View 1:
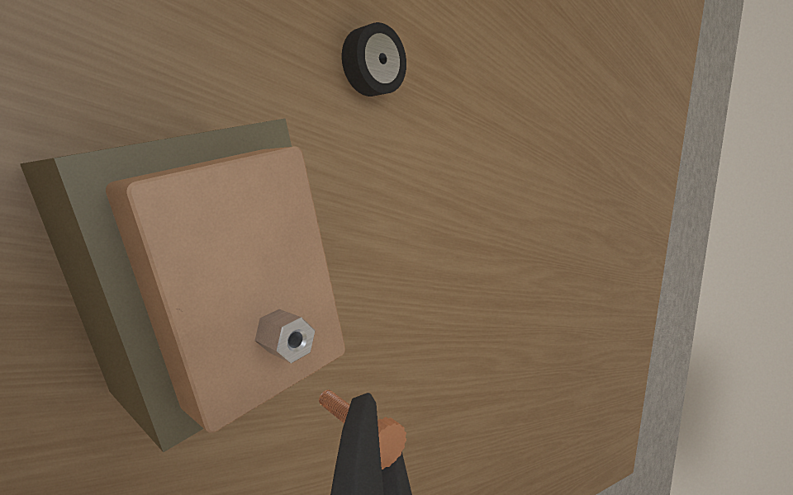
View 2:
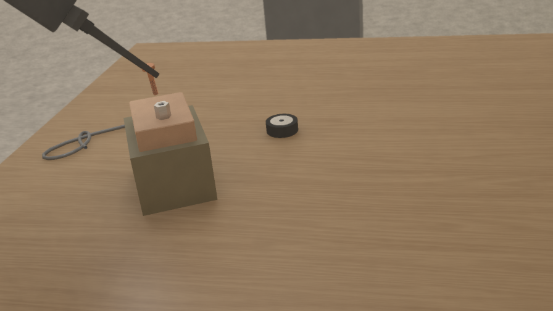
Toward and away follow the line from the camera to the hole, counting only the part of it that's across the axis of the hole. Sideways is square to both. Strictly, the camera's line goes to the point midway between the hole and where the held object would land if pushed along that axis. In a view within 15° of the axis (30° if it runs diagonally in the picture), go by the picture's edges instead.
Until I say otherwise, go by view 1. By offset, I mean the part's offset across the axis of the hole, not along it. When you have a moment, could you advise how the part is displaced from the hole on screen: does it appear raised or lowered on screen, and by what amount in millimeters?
Lowered, 11.3 mm
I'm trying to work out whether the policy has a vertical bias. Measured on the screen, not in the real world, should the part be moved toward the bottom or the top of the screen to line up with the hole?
Top
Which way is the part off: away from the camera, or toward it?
away
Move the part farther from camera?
No
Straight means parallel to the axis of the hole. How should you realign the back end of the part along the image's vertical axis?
Tilt it up
